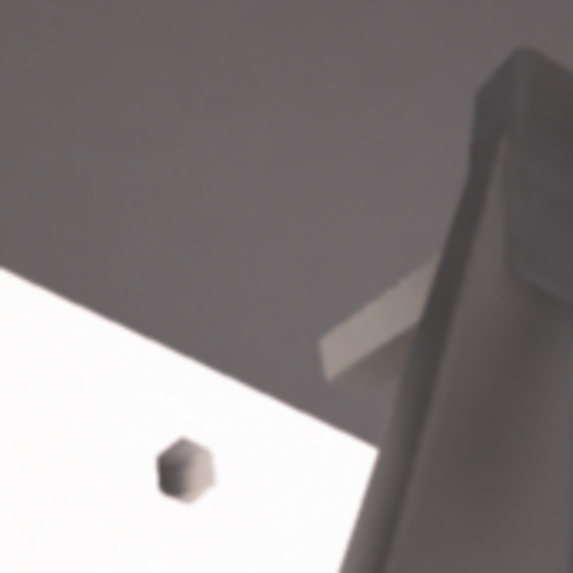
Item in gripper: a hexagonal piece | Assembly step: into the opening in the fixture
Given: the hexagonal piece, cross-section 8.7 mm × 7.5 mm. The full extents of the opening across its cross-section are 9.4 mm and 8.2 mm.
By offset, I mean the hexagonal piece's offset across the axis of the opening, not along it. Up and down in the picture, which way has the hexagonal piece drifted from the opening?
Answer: Up
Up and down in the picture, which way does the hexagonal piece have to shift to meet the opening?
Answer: Down
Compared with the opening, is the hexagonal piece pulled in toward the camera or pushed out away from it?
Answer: Pulled in
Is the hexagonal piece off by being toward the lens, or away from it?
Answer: Toward the lens, 1.3 mm.
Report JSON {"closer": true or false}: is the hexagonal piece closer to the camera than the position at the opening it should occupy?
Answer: {"closer": true}
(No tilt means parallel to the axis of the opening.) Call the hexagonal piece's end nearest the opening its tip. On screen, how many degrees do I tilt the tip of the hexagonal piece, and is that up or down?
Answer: 7°, up
